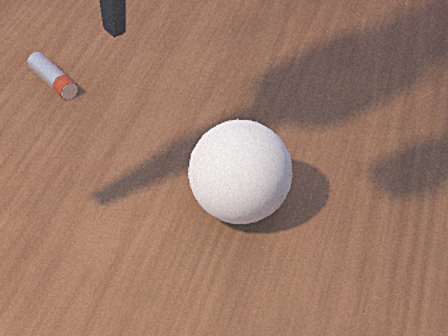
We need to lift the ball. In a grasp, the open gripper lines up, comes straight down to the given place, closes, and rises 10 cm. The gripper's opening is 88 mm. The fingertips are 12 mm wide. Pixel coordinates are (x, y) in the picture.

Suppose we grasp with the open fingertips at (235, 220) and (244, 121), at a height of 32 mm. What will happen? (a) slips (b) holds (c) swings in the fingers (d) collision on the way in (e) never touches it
b
